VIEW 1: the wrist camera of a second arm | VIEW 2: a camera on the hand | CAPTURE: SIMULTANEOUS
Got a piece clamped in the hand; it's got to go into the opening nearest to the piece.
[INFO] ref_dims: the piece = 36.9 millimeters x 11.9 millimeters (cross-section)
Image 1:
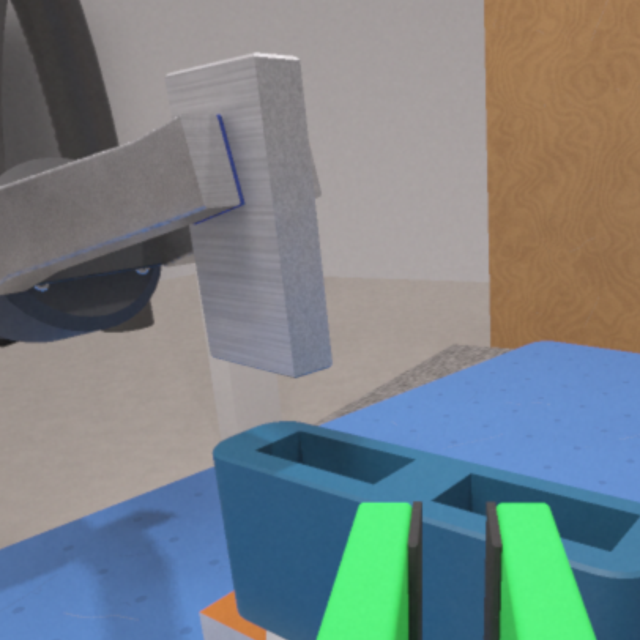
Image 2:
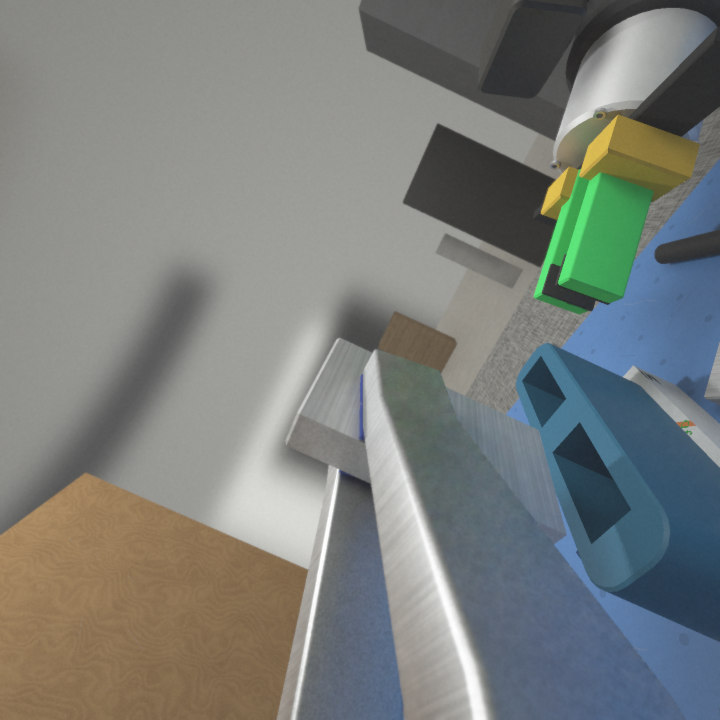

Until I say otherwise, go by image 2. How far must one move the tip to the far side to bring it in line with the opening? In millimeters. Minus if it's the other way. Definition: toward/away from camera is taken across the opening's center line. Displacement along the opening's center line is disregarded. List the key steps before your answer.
Image 2: tip at [539, 487], opening at [584, 476]
Image 1: tip at [269, 362], opening at [332, 454]
Let g be the gap along the axis, d the offset away from image 2's camera, and s the offset downward in image 2
s ≈ 9.0 mm
In image 2 it looks 8.8 mm out along the axis: 0.82 g + 0.58 d - 0.02 s = 8.8
In image 1 it looks -13.9 mm across the axis (right is positive): 0.97 d + 0.24 s = -13.9
Solving: g = 22.7 mm, d = -16.6 mm
Final answer: 16.6

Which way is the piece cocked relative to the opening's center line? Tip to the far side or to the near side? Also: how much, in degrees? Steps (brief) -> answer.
If it were straight, the piece would be seen about 59° from end-on
It's seen about 58° from end-on
Its tail end leans 59 - 58 = 1° to the near side, so its tip points to the far side
Final answer: 1° to the far side

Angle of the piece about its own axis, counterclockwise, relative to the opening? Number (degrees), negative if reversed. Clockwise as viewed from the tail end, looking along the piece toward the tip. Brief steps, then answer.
Across its tip, its midline runs from [528, 497] to [551, 477]
Matched to the opening, that would run from [528, 499] to [550, 476]
So it's rolled about 6° clockwise
Final answer: -6

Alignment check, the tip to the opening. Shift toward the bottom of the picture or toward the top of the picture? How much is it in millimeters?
9.0 mm up
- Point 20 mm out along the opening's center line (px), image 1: [325, 381]
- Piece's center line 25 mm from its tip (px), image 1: [256, 266]
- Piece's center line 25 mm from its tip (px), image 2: [461, 452]
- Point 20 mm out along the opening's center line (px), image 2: [530, 451]
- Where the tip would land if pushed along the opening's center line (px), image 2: [610, 519]
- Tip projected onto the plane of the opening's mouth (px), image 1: [279, 442]
